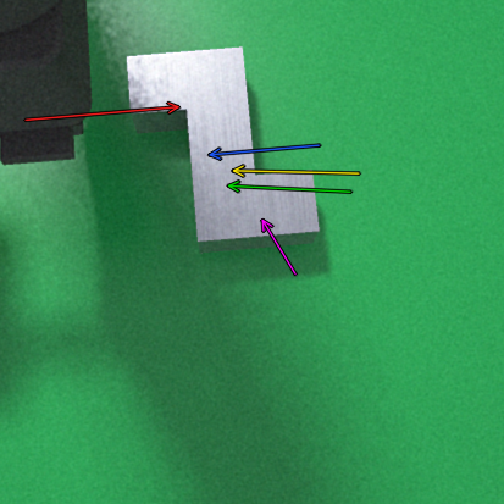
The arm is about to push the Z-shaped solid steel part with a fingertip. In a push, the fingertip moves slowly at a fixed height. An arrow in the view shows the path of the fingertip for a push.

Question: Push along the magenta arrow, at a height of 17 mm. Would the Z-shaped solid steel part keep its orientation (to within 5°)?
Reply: Yes.
